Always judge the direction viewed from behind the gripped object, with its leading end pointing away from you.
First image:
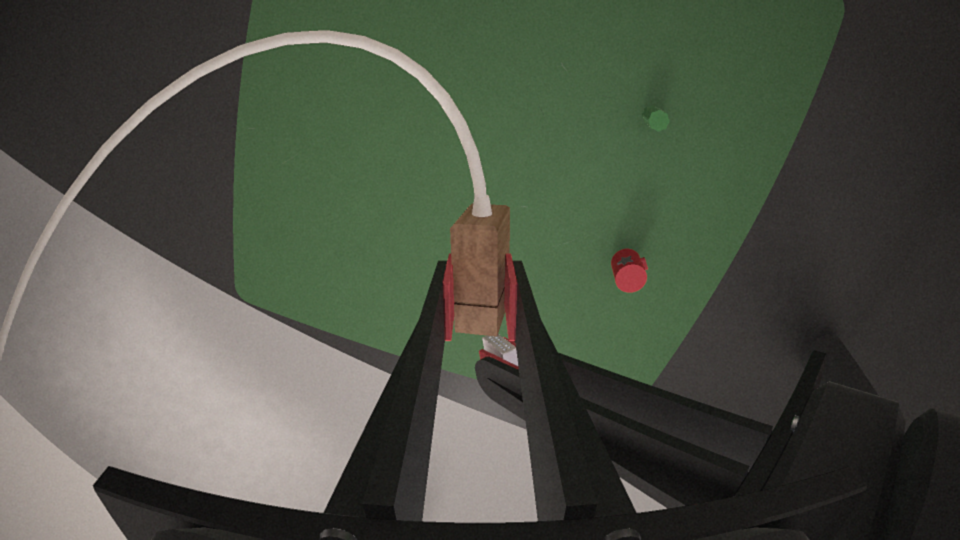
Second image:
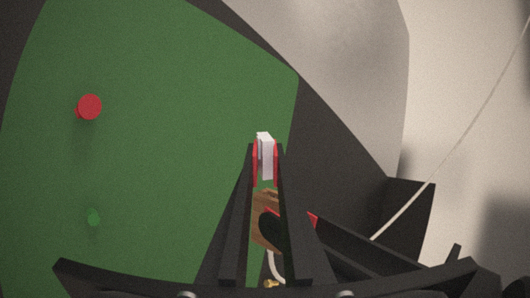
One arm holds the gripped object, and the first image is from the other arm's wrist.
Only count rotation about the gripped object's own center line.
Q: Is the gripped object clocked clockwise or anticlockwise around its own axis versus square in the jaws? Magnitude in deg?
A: Anticlockwise, 12 degrees
